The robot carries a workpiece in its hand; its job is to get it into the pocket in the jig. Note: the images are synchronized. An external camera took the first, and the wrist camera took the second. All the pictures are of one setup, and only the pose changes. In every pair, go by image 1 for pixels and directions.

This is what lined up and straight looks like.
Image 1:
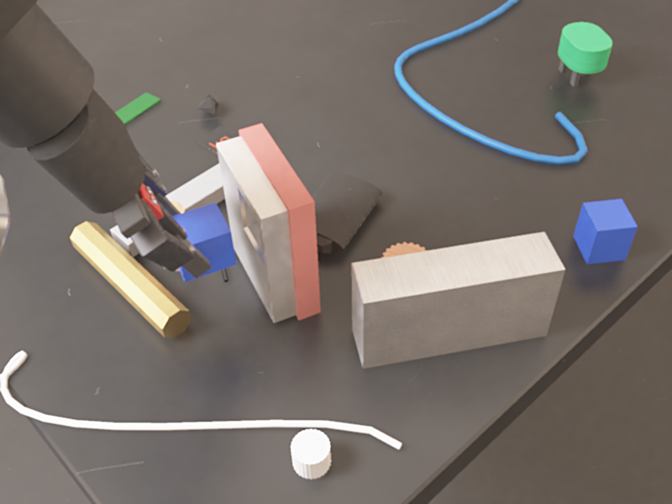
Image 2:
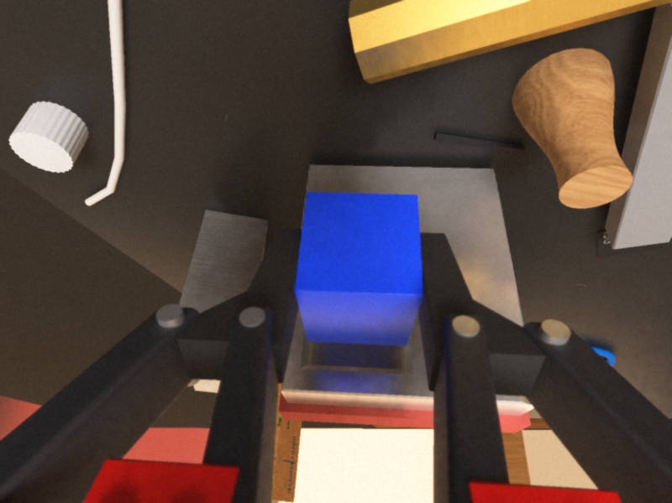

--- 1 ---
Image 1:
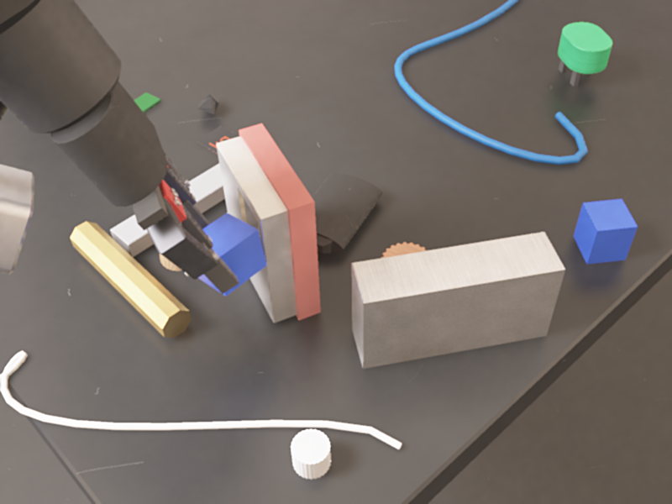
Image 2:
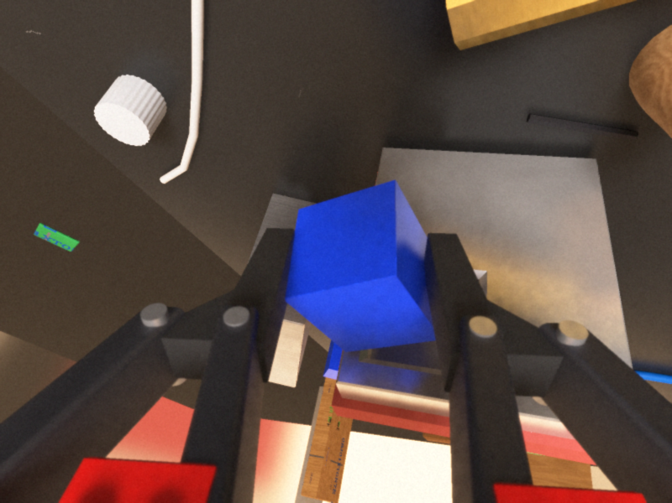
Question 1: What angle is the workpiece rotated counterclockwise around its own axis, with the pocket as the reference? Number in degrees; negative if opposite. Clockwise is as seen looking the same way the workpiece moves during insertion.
8

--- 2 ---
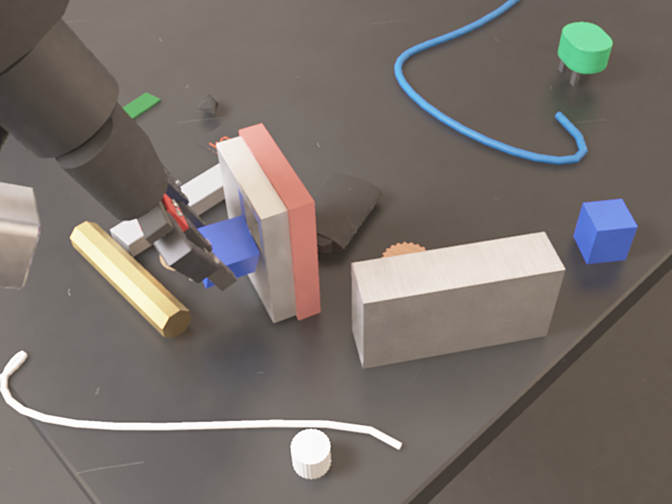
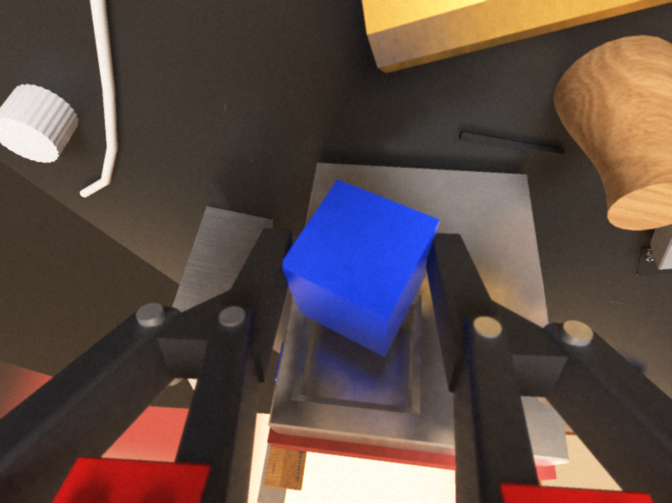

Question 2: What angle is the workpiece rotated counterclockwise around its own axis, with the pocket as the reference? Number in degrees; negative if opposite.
-23

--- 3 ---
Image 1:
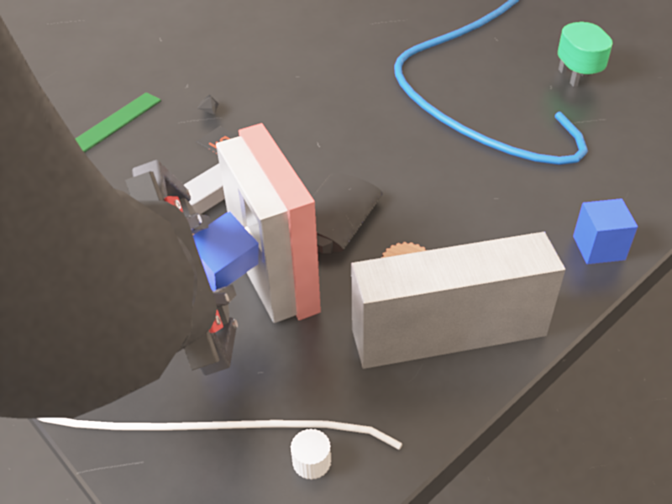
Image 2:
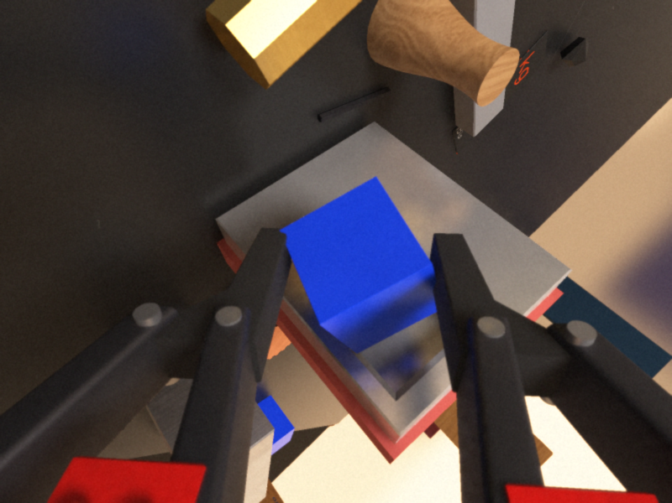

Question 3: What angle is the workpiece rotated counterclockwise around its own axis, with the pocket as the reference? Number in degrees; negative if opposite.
-17

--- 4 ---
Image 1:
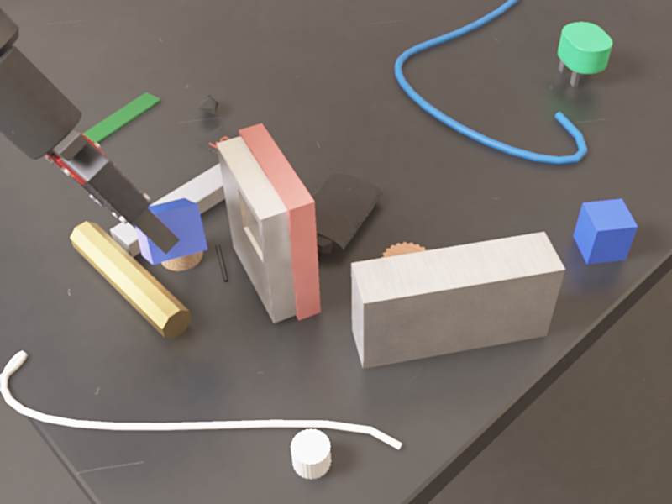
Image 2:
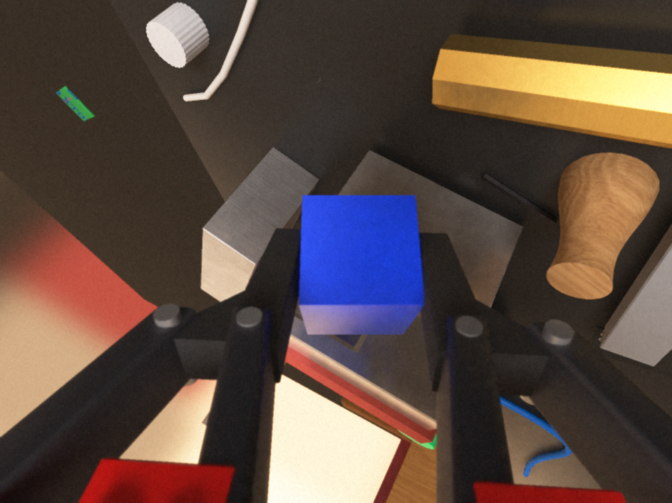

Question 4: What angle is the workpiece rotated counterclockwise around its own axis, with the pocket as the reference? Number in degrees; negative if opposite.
30
